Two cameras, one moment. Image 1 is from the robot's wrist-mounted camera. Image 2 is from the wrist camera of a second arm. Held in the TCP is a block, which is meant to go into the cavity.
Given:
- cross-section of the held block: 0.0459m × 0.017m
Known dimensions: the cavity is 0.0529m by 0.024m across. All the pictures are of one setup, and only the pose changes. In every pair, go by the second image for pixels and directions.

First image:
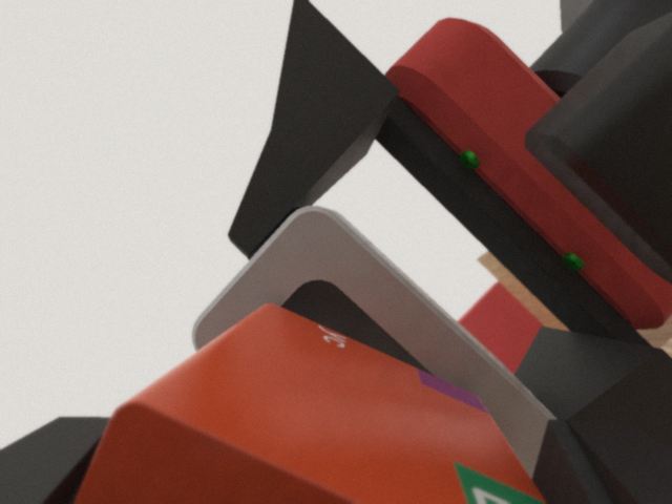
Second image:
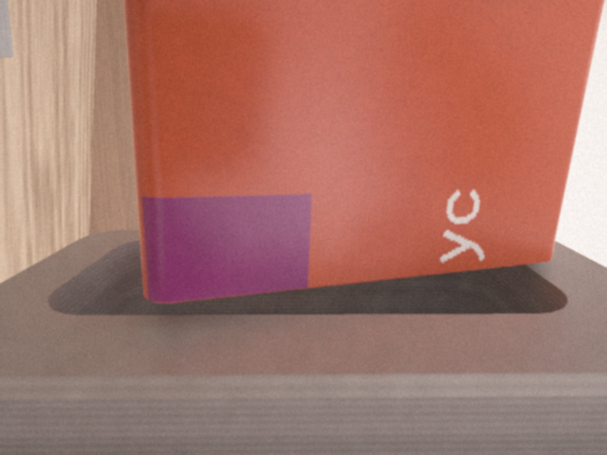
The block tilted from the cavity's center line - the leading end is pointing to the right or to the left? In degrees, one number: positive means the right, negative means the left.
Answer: -2
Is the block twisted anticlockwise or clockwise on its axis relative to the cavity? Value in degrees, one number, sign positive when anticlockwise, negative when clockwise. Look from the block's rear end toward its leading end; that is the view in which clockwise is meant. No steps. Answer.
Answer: 19
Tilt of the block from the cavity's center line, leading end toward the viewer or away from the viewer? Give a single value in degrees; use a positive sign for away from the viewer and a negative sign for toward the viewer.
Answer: 0
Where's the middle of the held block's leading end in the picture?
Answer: (354, 252)
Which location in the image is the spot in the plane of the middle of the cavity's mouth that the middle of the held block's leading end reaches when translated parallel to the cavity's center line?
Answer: (354, 267)
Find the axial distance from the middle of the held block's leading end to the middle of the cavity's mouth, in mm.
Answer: 1.9

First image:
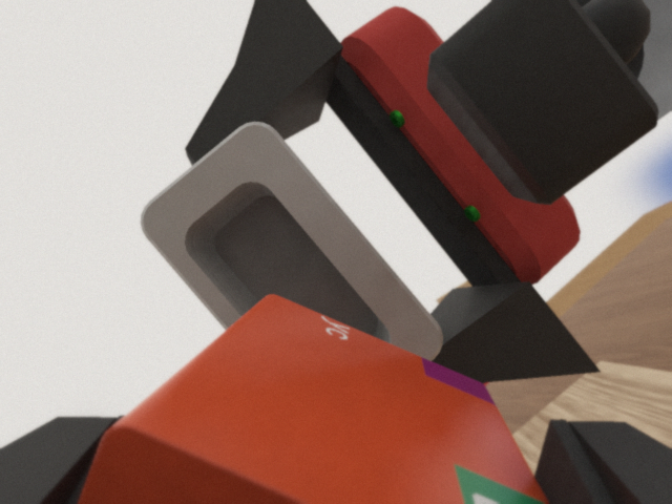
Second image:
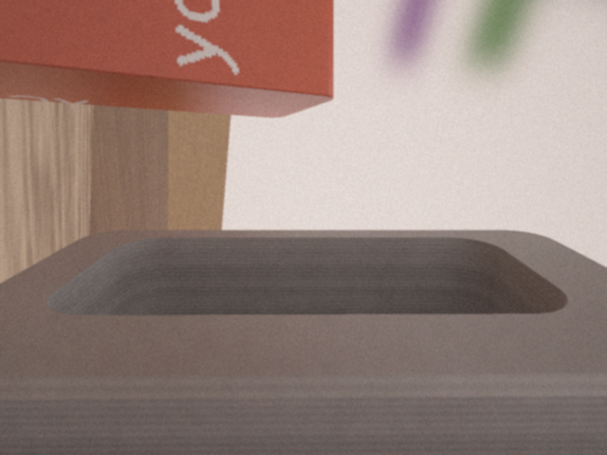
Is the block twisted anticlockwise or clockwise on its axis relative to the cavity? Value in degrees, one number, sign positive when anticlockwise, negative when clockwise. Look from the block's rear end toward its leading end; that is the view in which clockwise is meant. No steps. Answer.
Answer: 27
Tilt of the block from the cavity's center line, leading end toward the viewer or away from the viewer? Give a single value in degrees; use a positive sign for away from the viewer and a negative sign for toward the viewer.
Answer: -9
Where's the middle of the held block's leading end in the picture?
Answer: (104, 92)
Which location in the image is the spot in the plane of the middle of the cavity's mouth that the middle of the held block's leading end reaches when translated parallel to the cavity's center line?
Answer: (126, 274)
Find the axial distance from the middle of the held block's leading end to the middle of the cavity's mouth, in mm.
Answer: 19.8
